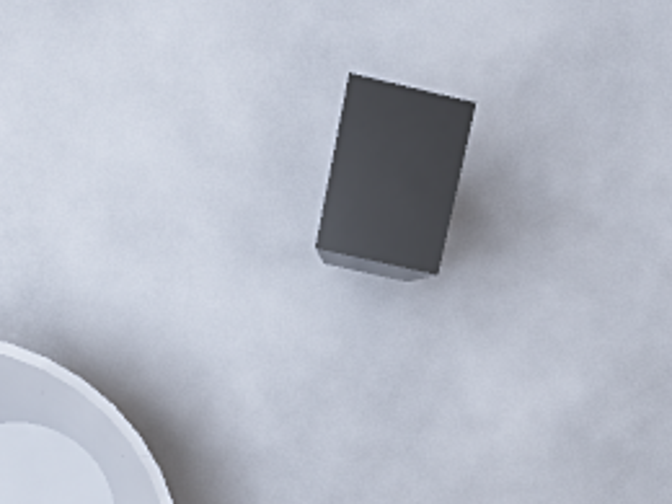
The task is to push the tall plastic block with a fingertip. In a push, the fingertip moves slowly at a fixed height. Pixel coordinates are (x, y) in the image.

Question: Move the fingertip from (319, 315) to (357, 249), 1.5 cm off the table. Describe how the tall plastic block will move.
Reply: It slides along with almost no turn.
